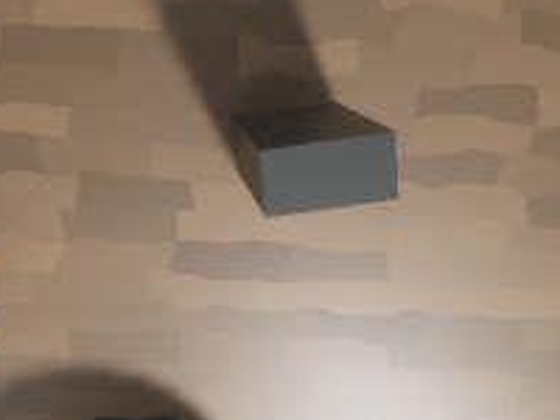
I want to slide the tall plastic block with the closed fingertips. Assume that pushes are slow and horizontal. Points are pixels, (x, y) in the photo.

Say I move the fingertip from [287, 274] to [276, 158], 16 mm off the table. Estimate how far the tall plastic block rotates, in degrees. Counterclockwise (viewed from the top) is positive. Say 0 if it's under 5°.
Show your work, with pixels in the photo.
In the photo, it goes mostly up.
The center of mass is at [304, 153]. Projected to the push's height, it's at [292, 142].
The push's line passes left of the center of mass.
Pushing up, left of the center of mass, turns it clockwise.
Answer: -13
